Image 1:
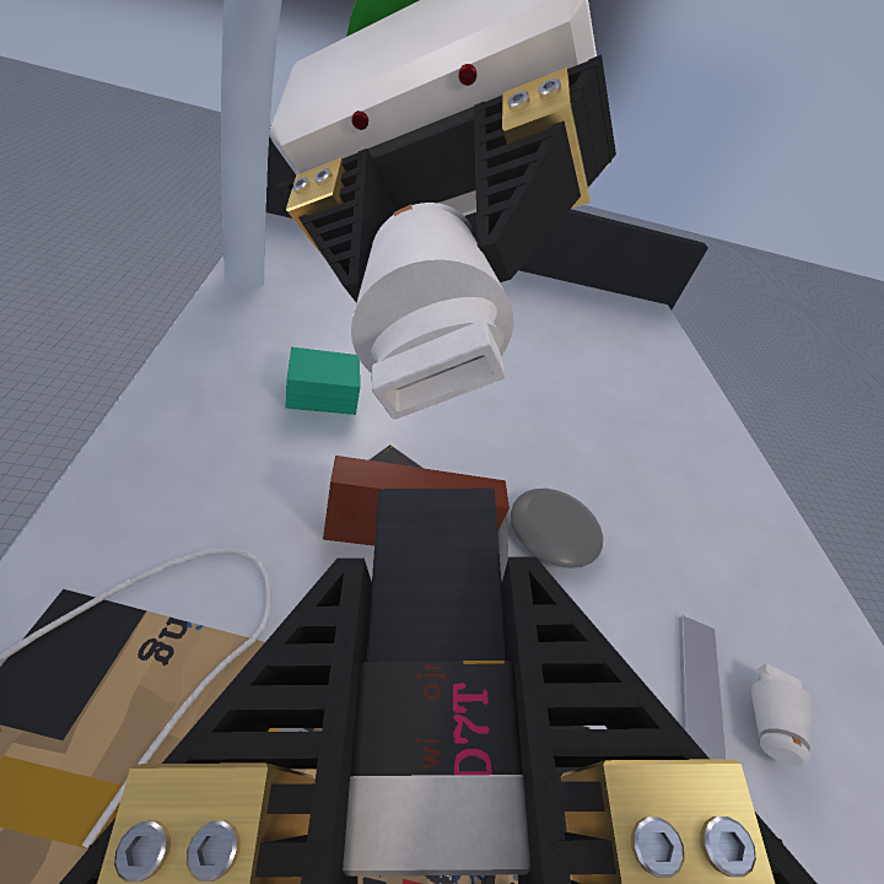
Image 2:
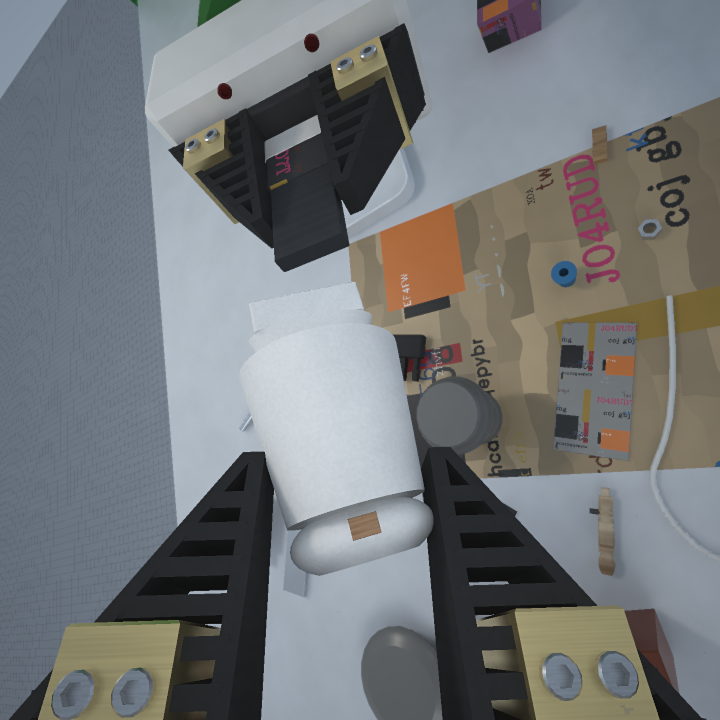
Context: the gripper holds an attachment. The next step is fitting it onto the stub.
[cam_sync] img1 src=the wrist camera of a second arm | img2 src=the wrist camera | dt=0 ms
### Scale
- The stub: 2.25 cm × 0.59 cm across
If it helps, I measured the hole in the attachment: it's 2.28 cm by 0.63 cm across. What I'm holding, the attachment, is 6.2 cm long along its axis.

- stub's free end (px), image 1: (436, 496)
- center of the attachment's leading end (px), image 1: (439, 384)
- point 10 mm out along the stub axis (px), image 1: (436, 453)
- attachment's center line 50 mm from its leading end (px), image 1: (424, 263)
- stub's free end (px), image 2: (311, 253)
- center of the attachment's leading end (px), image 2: (304, 302)
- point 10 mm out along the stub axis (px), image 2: (314, 279)
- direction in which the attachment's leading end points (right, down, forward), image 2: [-0.26, -0.88, 0.40]
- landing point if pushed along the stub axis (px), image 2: (298, 238)
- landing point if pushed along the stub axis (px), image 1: (439, 477)
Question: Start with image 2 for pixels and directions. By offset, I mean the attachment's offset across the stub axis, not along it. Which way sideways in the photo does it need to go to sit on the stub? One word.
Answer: right
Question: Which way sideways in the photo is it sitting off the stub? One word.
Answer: left
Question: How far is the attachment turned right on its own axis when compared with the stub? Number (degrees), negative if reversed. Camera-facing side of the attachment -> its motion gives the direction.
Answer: +23
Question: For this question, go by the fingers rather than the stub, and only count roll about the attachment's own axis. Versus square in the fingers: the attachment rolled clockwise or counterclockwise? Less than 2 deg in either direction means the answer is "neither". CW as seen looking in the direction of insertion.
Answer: neither
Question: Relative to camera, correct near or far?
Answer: Far
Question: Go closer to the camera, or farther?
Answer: Farther.
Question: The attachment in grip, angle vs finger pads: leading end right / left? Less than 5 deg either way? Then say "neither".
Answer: left
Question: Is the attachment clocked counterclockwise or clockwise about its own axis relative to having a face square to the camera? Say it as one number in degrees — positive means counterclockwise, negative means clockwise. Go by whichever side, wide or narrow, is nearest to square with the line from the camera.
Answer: -3
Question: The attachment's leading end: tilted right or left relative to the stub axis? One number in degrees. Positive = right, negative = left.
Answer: -7
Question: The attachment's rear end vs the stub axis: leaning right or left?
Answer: right
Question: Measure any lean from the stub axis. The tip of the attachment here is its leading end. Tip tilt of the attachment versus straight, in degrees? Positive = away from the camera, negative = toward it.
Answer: -5°
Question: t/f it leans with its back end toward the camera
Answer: false
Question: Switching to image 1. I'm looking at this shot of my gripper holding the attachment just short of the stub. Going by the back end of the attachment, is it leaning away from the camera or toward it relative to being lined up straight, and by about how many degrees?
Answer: Away from the camera, 7°
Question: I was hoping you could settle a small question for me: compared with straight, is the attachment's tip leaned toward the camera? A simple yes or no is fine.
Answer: Yes
